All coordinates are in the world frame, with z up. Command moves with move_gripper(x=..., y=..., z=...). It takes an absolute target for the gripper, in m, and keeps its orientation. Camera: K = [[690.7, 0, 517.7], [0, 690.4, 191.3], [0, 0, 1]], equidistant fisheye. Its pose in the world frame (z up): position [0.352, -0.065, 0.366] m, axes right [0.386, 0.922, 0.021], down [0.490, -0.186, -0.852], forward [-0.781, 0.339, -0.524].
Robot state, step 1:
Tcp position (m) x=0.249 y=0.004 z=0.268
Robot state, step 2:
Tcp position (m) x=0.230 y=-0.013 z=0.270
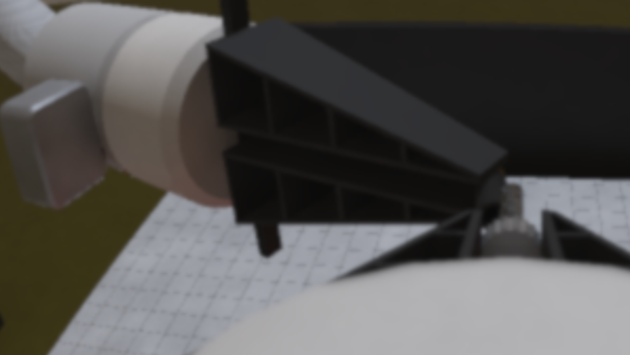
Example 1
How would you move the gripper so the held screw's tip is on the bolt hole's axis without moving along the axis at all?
move_gripper(x=0.229, y=-0.018, z=0.261)
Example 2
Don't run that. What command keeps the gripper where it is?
move_gripper(x=0.230, y=-0.013, z=0.270)
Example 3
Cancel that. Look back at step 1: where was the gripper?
x=0.249 y=0.004 z=0.268
